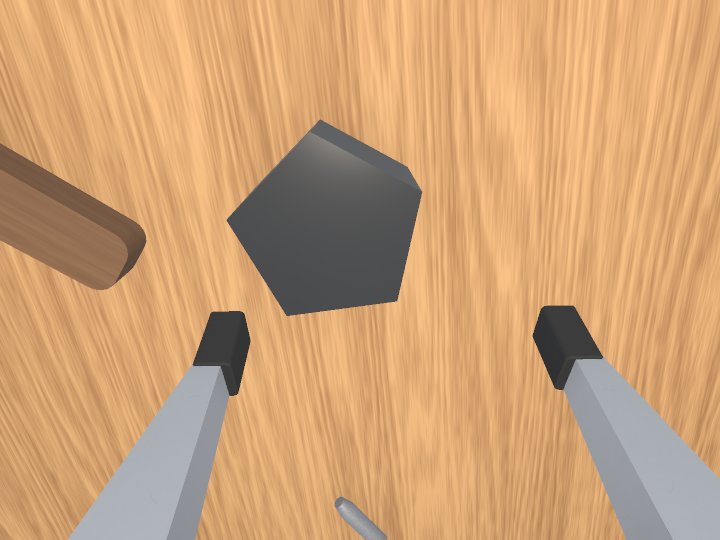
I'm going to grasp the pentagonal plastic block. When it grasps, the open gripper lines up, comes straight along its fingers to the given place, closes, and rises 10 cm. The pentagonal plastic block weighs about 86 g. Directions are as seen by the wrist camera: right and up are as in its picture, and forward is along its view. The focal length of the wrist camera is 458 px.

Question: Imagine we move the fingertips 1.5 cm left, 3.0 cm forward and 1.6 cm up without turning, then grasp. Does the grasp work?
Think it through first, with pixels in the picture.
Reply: Open fingertips: (227, 270) and (463, 266)
Their height above the table: 2.3 cm
Way in: clear.
The fingers overlap it by 2.0 cm from their tips.
Width at the pads: 4.3 cm
Once gripped, the pads press on it about 20° from head-on.
Weight: about 86 g
Center of mass: (331, 217)
The pads can hold that.
Answer: Yes

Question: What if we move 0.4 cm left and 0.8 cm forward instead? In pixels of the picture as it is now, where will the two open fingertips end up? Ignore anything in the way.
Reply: (242, 323) and (513, 318)

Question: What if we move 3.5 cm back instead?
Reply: (209, 346) and (596, 339)
